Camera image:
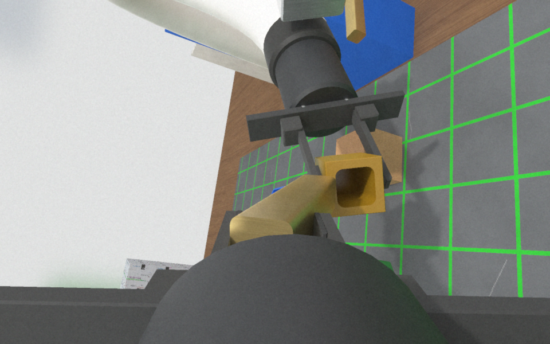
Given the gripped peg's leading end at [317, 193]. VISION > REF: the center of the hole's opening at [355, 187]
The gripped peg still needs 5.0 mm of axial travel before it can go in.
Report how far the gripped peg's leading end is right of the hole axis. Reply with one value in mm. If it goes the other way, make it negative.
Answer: -24.9
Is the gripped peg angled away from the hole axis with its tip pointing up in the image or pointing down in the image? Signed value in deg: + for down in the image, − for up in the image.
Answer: -2
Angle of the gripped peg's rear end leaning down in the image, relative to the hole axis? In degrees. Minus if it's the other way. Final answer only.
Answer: 2
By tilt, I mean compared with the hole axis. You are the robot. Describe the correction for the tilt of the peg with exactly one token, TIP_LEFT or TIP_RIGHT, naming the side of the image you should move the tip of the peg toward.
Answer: TIP_LEFT
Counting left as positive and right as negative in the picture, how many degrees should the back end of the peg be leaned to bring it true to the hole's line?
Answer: -19°
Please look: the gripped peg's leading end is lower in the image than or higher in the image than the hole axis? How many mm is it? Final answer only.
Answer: 2.8 mm lower
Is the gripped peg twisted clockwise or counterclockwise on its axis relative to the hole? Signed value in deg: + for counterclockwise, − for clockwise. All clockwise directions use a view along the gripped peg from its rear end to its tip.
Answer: -8
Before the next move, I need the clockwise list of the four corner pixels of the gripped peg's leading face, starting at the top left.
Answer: [300, 174], [336, 176], [334, 212], [299, 208]
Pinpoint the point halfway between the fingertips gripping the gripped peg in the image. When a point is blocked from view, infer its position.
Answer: [277, 223]
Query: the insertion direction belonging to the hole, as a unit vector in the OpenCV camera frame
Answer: [-0.02, -0.11, 0.99]
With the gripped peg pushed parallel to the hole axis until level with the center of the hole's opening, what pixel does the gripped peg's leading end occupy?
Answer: [316, 191]
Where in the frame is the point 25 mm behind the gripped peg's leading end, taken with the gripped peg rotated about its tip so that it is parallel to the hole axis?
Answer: [324, 200]
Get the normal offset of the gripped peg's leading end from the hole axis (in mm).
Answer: 25.0
